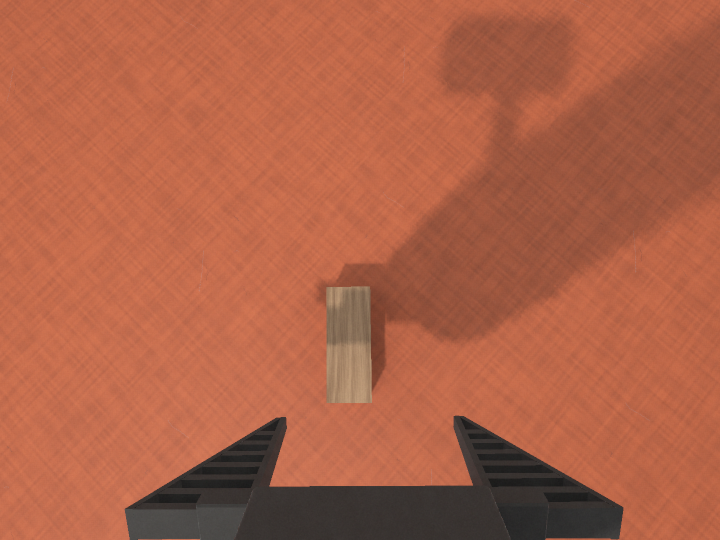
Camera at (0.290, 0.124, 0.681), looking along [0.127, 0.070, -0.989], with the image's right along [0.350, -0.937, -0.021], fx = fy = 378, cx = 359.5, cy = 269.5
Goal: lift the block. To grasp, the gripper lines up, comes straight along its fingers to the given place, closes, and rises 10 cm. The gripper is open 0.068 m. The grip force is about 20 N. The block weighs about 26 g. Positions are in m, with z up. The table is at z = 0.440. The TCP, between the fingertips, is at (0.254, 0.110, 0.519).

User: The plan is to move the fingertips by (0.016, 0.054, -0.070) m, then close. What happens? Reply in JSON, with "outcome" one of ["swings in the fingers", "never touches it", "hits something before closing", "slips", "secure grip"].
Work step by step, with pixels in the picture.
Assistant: Open fingertips: (238, 333) and (350, 332)
Their height above the table: 0.010 m
Way in: a finger hits the block at (348, 349).
Answer: {"outcome": "hits something before closing"}

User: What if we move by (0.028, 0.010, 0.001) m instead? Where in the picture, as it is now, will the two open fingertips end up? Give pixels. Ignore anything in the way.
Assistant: (288, 348) and (451, 346)

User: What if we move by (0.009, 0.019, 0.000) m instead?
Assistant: (253, 385) and (417, 384)
